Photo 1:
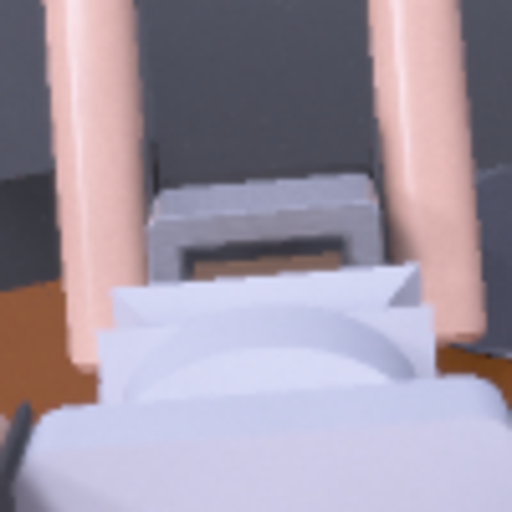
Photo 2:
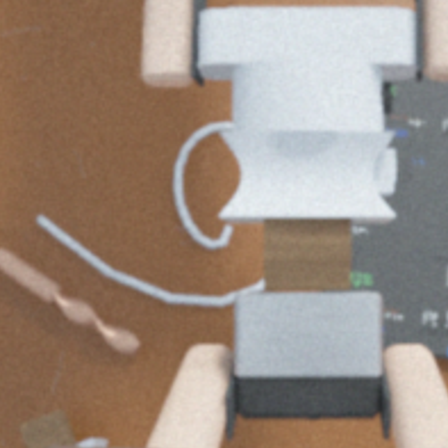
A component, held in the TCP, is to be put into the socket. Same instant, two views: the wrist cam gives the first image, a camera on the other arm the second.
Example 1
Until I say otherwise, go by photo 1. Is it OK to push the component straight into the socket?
Yes. It's lined up and straight, so slide it straight in.
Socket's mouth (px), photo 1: [271, 323]
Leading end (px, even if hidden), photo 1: [273, 326]
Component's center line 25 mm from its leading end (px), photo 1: [272, 394]
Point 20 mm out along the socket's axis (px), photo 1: [270, 375]
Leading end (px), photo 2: [307, 290]
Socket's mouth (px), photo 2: [308, 293]
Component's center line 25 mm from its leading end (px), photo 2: [307, 168]
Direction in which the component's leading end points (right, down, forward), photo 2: [0.00, 1.00, -0.05]
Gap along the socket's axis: 0.6 mm
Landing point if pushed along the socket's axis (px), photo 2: [307, 293]
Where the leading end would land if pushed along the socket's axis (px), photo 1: [273, 325]
